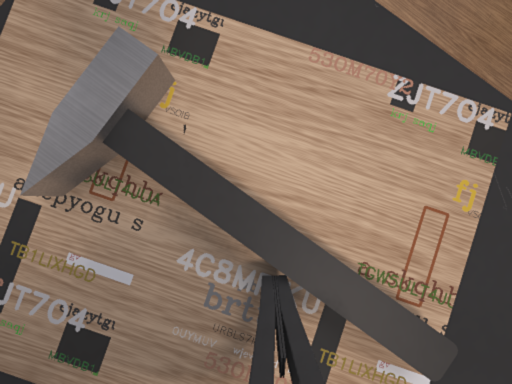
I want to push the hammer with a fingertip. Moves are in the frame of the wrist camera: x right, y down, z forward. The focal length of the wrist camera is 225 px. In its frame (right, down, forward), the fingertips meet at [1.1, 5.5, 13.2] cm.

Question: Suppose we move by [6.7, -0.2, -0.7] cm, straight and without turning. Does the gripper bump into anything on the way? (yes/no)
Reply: yes

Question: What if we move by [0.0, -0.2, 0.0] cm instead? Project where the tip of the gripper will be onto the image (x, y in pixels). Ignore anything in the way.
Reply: [274, 281]

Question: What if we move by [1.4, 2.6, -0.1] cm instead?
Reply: [298, 330]

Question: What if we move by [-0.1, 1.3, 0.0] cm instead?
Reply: [272, 307]
